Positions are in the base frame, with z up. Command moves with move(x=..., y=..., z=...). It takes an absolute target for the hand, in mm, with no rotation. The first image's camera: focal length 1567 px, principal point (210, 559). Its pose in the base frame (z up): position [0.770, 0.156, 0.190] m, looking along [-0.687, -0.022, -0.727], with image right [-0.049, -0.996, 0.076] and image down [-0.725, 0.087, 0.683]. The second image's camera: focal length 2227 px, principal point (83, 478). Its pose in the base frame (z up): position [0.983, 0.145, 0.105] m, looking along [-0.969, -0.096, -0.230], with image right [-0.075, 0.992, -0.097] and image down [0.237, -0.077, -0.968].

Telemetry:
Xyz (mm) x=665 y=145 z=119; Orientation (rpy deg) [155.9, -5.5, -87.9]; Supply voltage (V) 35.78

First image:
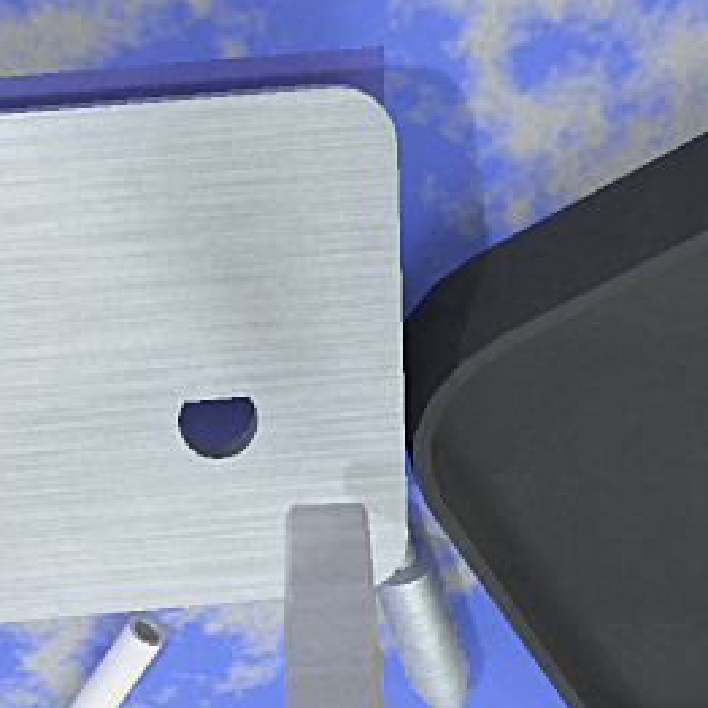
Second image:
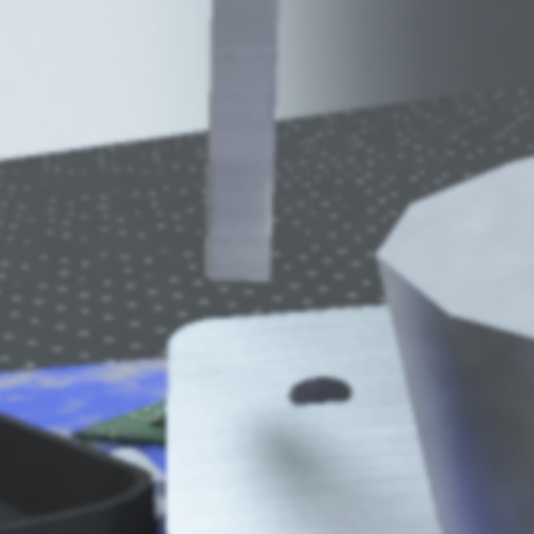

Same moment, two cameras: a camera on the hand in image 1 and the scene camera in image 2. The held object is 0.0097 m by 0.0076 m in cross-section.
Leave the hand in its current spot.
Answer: move(x=665, y=145, z=119)
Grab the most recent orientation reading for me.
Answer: [155.9, -5.5, -87.9]
